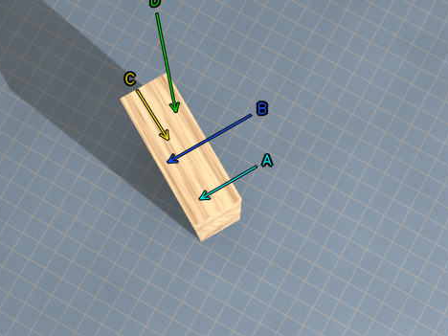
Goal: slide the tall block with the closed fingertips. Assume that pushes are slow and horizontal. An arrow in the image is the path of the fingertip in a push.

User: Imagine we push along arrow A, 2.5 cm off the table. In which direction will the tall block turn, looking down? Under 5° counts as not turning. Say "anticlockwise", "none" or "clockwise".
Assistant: clockwise
